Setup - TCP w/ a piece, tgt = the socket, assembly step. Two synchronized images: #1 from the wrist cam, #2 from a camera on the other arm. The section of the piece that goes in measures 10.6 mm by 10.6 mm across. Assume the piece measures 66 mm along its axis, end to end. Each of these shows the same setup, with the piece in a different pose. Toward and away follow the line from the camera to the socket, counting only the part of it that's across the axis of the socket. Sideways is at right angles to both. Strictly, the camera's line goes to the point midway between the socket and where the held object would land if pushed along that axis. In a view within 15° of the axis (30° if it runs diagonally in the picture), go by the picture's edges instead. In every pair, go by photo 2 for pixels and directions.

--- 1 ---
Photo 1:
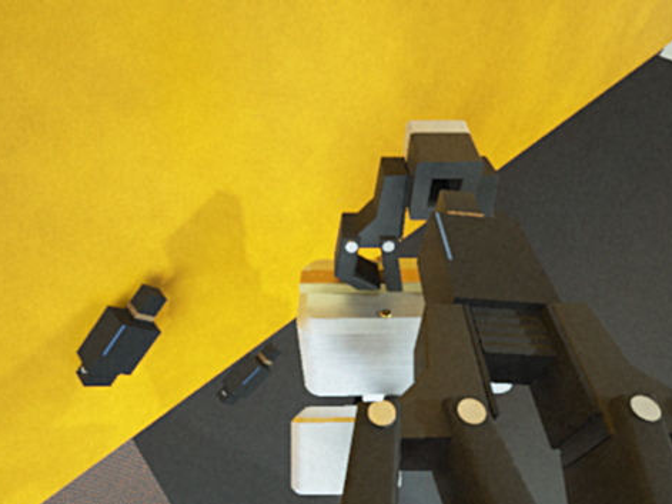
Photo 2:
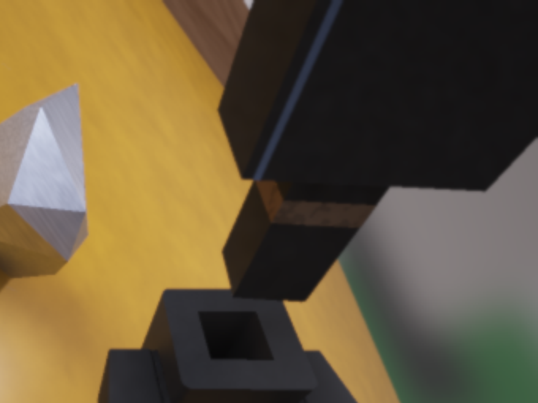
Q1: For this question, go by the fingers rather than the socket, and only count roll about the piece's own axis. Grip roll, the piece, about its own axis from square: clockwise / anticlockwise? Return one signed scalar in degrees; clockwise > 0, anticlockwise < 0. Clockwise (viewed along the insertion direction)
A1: 6

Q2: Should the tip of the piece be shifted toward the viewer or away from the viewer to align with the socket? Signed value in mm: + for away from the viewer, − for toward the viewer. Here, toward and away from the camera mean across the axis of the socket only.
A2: -1.9

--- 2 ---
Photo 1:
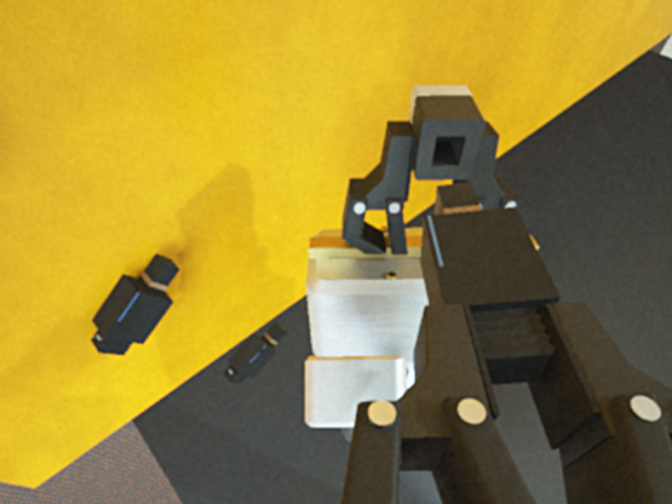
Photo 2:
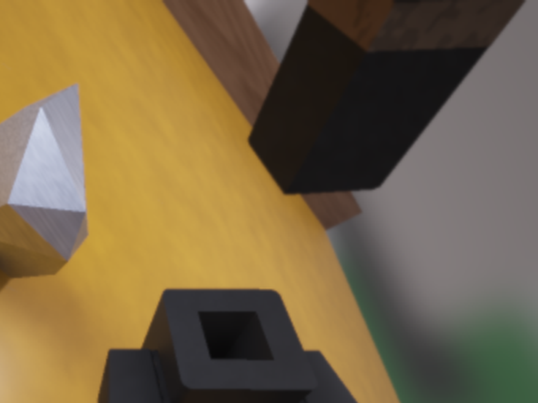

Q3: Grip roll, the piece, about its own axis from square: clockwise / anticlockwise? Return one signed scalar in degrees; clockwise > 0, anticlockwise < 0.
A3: -6

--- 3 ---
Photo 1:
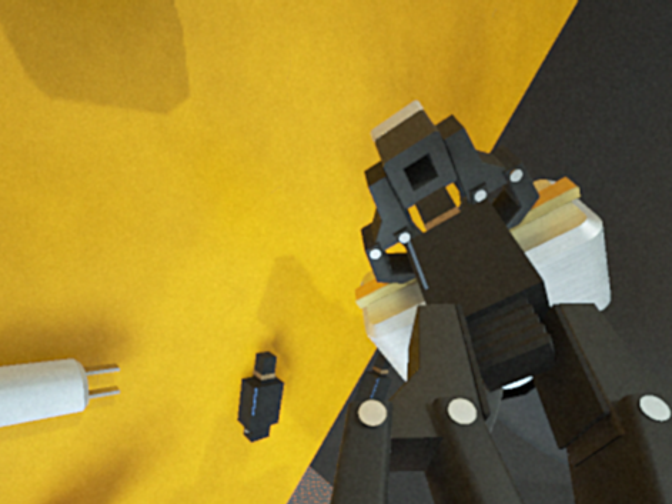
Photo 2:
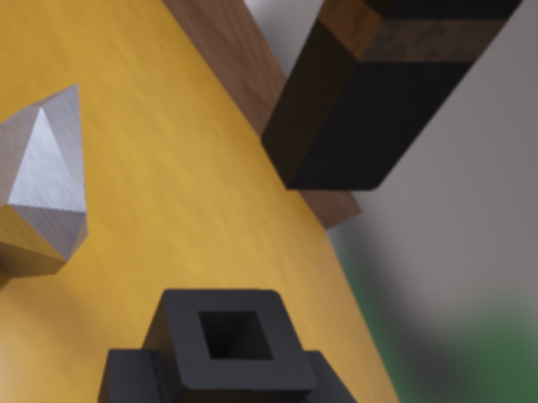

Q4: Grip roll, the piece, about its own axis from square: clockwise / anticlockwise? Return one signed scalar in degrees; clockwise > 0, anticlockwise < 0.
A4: -32

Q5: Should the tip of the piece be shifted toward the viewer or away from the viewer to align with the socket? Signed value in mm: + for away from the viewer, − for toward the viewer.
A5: -2.5

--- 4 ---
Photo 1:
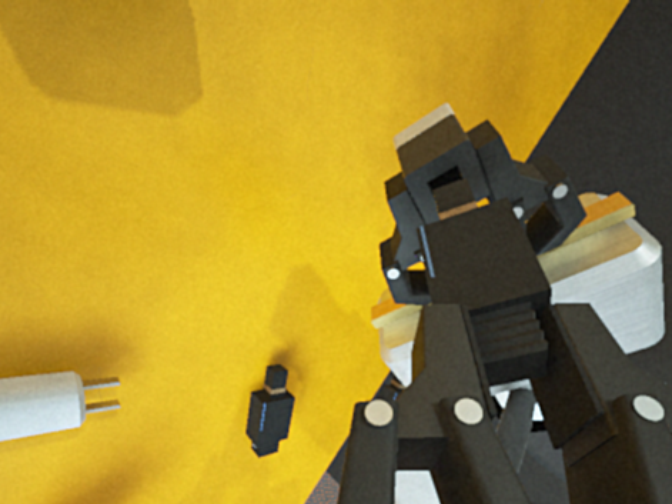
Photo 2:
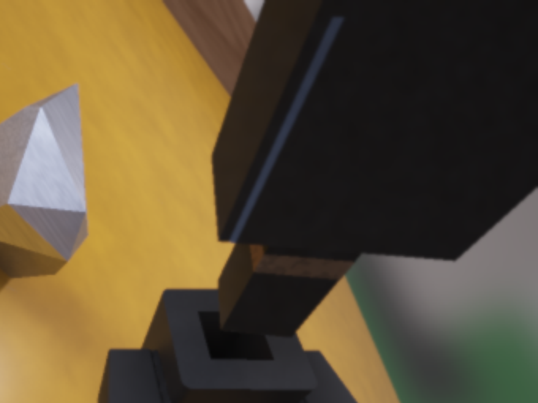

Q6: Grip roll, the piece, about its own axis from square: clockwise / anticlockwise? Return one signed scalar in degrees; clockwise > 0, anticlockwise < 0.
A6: -23

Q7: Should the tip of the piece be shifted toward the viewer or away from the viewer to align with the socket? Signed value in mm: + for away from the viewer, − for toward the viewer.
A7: 0.0

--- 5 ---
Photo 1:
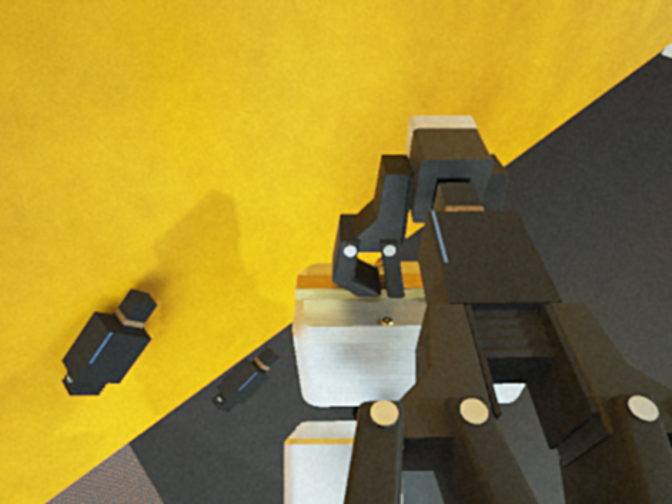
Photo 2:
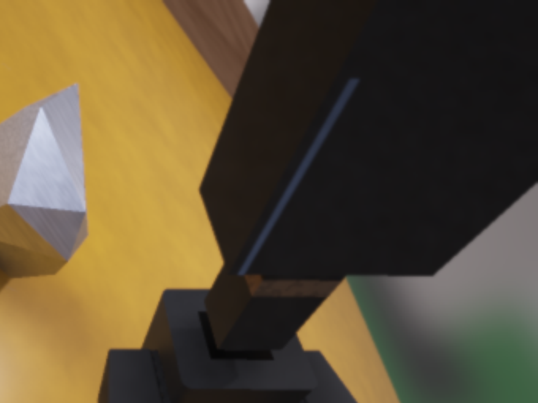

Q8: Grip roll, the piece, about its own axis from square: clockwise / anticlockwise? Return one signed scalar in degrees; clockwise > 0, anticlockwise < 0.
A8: 0

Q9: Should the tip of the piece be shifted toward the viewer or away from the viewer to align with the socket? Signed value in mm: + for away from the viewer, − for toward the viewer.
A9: 0.0

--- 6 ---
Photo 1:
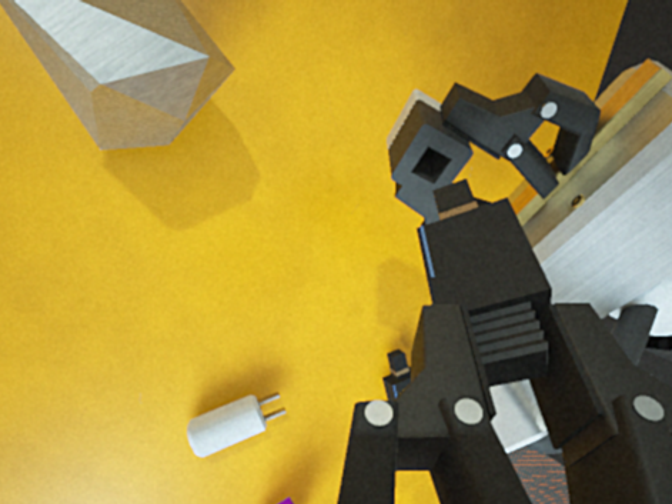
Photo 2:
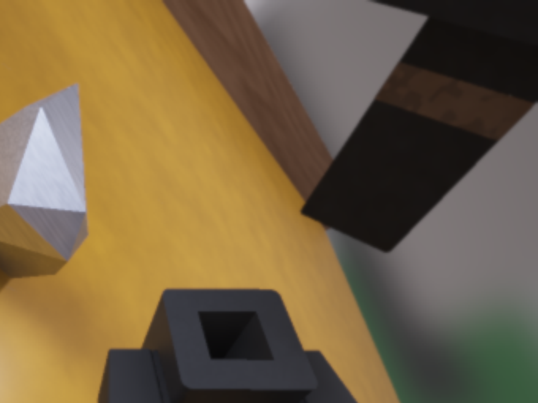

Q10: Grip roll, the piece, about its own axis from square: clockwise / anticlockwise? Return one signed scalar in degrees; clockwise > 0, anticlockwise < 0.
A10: -23
